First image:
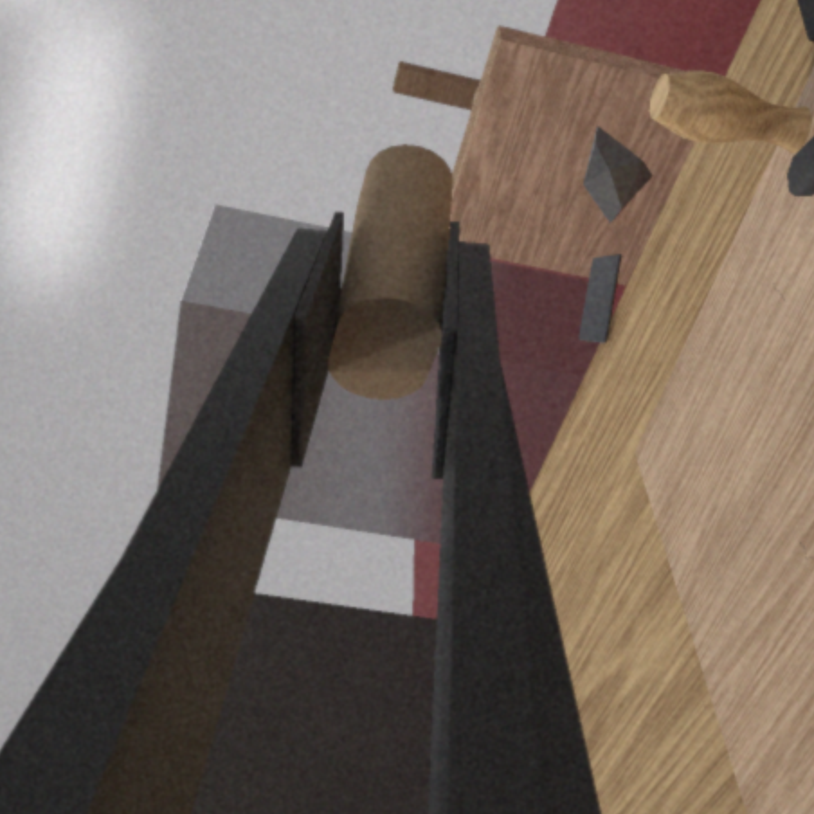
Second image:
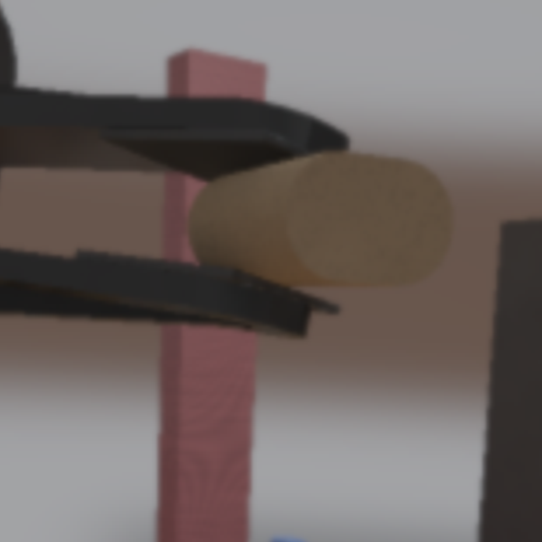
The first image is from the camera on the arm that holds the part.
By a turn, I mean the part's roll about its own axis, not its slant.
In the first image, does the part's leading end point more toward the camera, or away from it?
Away
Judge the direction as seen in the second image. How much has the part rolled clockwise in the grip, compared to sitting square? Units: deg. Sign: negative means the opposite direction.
-11
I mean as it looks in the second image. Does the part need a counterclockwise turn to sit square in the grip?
No
